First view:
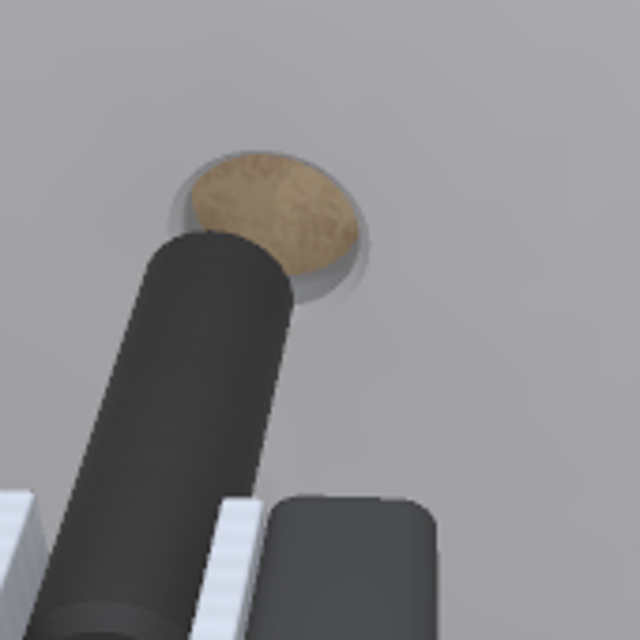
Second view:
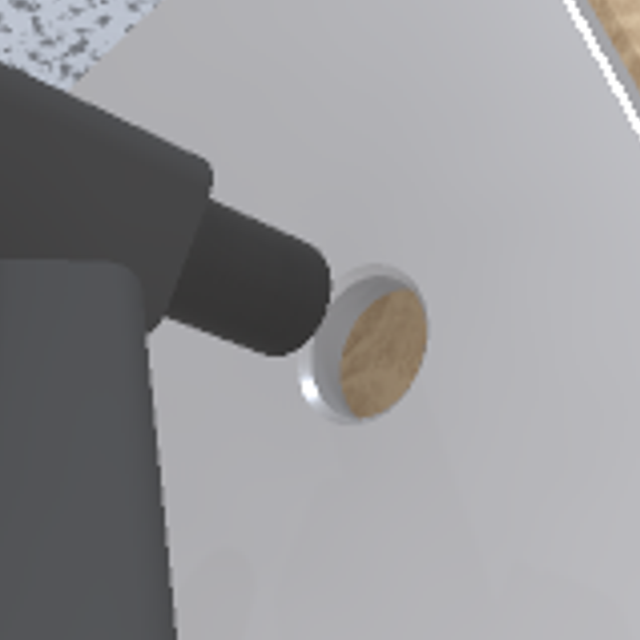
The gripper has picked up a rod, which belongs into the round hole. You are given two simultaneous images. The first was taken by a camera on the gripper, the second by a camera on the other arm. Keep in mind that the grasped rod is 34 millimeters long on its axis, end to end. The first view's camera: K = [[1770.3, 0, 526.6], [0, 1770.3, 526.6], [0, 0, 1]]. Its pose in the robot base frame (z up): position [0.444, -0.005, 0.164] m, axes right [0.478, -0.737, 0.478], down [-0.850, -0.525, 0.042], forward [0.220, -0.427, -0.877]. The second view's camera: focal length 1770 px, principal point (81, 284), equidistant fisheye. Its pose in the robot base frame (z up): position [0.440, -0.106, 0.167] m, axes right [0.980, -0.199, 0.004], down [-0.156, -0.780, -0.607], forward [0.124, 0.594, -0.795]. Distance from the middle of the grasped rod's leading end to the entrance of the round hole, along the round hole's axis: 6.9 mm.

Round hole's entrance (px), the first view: (269, 239)
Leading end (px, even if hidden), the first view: (221, 285)
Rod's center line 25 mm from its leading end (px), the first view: (145, 561)
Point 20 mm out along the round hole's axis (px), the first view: (221, 433)
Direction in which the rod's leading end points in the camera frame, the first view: [0.03, -0.67, 0.74]
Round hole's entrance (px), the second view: (361, 344)
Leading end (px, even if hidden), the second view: (293, 301)
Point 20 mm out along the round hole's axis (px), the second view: (188, 273)
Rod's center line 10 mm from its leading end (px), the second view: (205, 265)
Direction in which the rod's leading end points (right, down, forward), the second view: [0.73, 0.27, 0.63]
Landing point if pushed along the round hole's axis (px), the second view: (349, 325)
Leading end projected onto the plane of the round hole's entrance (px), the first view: (237, 224)

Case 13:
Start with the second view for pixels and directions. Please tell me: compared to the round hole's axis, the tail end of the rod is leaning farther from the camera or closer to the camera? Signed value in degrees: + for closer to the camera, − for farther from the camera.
0

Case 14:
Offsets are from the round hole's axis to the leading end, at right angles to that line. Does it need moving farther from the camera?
No.

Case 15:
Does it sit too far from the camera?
Yes.
